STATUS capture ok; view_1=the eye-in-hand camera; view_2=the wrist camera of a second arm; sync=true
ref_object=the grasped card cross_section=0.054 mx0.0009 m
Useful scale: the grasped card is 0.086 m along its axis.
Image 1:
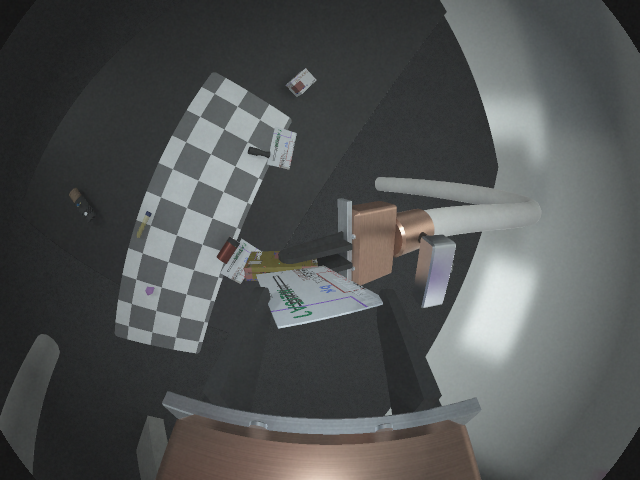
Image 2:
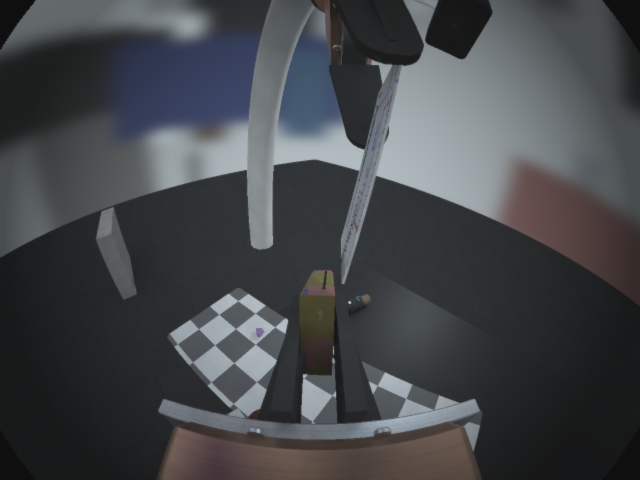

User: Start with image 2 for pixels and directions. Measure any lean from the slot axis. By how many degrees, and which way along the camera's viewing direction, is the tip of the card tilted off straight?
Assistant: 17° away from the camera

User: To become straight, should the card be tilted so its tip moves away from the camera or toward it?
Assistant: It should be tilted so its tip moves toward the camera.

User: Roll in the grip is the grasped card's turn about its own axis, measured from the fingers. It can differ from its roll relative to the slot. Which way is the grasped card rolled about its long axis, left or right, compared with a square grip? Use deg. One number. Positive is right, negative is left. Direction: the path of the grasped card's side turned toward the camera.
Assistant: +4

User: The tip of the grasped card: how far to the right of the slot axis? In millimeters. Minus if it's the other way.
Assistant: +8

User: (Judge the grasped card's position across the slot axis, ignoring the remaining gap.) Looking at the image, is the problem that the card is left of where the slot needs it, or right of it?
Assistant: It's right of it.

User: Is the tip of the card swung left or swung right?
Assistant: It's swung left.

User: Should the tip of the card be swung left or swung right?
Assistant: It should be swung right.

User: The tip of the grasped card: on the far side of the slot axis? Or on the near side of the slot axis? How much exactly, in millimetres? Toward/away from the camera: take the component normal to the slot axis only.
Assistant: 10 mm to the near side

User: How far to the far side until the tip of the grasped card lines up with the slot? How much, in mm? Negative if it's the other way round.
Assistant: +10
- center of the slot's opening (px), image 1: (280, 272)
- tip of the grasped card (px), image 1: (290, 270)
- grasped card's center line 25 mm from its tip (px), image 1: (300, 279)
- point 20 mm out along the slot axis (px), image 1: (278, 285)
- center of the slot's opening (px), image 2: (325, 278)
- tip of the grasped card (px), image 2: (342, 256)
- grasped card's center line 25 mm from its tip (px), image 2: (357, 203)
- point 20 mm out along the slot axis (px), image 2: (325, 237)
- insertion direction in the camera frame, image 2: [-0.02, 1.00, 0.00]
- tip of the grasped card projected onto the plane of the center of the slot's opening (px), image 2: (341, 281)
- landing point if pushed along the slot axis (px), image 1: (291, 264)

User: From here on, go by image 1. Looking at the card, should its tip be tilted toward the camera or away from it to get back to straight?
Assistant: toward

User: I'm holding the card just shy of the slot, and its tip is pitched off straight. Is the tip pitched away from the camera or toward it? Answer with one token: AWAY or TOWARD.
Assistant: AWAY
